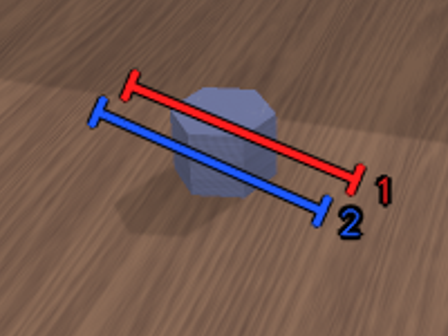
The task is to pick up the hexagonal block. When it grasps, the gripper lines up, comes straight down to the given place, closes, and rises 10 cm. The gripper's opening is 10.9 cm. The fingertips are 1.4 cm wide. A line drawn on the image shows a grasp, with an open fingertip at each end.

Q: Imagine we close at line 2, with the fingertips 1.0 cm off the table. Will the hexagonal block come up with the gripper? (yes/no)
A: yes
